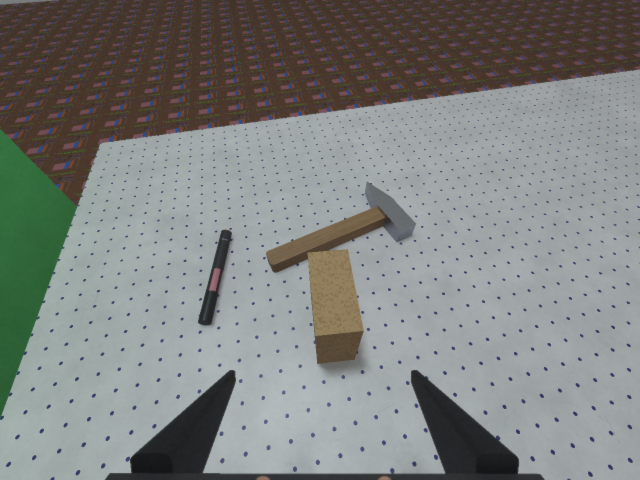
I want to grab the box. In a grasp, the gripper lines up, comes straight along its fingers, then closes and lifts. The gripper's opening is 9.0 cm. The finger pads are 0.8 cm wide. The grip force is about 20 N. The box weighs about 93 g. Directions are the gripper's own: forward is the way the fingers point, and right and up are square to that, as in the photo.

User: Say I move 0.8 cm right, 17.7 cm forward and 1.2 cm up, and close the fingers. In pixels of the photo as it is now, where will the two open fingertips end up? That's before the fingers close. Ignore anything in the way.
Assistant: (289, 269) and (370, 268)

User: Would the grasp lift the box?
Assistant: Yes.

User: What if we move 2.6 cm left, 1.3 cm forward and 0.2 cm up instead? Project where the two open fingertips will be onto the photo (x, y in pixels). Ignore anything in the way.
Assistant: (195, 358) and (356, 357)

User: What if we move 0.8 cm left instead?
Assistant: (220, 376) and (395, 376)

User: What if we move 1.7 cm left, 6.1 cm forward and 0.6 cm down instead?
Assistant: (237, 333) and (361, 332)

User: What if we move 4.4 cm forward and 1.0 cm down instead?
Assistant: (255, 350) and (390, 349)

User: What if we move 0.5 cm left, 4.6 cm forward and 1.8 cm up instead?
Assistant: (246, 309) and (382, 309)

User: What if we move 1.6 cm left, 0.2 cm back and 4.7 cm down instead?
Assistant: (208, 461) and (378, 461)

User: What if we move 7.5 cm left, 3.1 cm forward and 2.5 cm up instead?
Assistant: (126, 306) and (273, 306)

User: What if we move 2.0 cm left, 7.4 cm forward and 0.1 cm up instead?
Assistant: (238, 316) and (355, 315)
